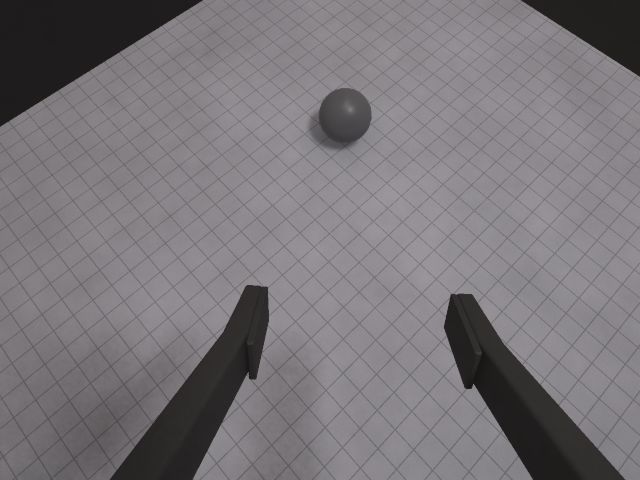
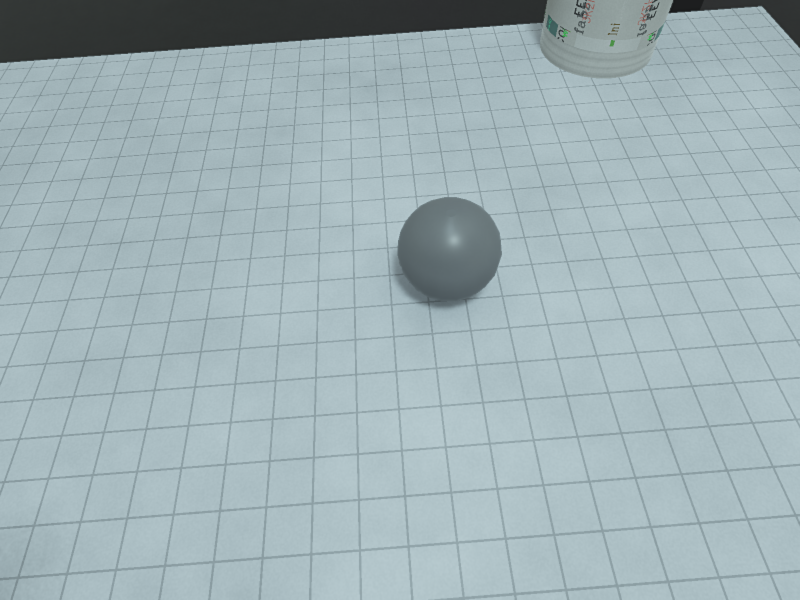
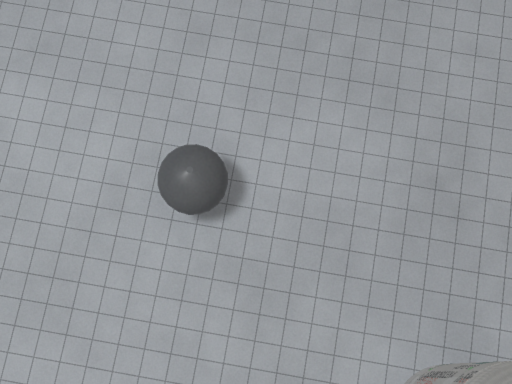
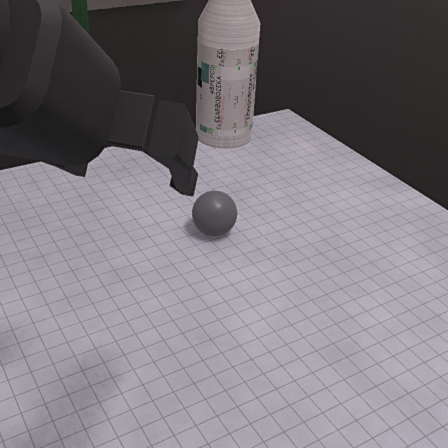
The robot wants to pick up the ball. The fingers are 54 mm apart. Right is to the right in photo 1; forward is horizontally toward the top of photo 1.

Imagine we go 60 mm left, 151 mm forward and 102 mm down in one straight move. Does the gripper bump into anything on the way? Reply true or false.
false
